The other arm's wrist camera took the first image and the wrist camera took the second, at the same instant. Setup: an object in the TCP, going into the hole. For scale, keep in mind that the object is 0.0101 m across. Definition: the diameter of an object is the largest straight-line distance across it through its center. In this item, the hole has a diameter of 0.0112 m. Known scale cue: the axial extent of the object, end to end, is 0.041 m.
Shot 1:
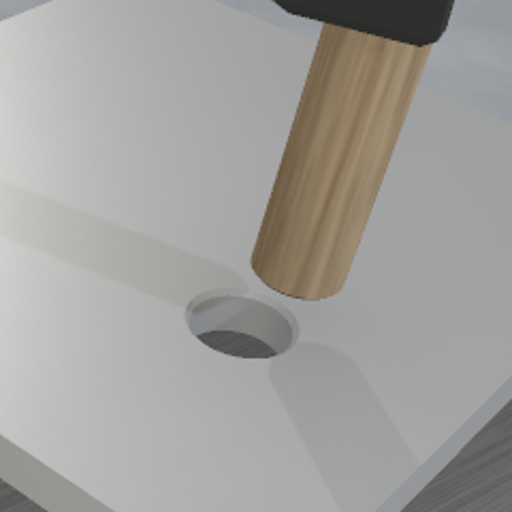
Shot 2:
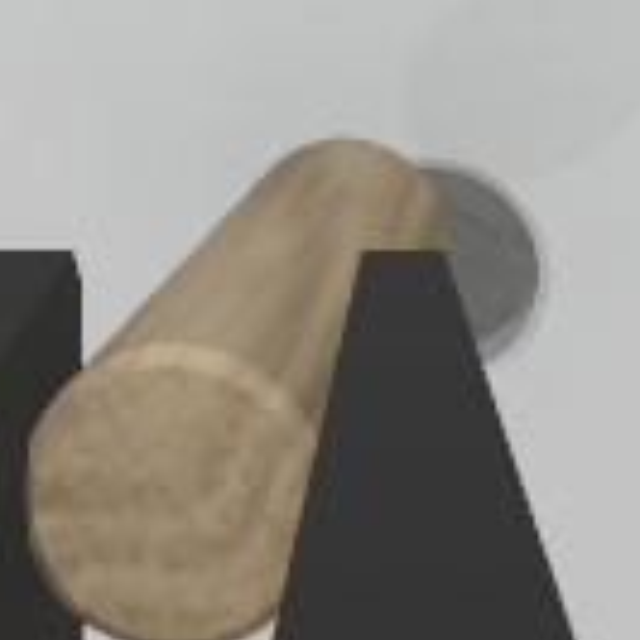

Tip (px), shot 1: (295,274)
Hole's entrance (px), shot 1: (242,322)
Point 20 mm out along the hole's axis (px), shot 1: (279,161)
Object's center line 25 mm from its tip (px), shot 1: (368,59)
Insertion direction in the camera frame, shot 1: [-0.08, 0.77, 0.63]
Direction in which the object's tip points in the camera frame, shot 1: [-0.15, 0.77, 0.62]
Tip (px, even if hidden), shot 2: (346,238)
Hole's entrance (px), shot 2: (430,277)
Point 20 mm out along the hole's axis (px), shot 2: (403,407)
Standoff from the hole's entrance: 5.6 mm
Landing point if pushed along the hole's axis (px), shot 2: (356,209)
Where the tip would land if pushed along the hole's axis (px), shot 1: (285,316)
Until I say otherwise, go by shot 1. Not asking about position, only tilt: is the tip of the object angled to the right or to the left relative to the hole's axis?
Left
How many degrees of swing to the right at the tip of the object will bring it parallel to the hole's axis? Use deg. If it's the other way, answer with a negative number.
4
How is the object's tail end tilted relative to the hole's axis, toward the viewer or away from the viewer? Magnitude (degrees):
Away, 2 degrees
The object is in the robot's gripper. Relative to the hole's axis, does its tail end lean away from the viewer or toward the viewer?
Away
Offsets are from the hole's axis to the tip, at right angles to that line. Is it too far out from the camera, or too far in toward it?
Too far out from the camera, 2.9 mm.
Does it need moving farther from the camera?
No.
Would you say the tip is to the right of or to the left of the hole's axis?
Right
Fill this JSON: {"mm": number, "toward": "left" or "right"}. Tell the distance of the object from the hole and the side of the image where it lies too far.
{"mm": 4.3, "toward": "right"}
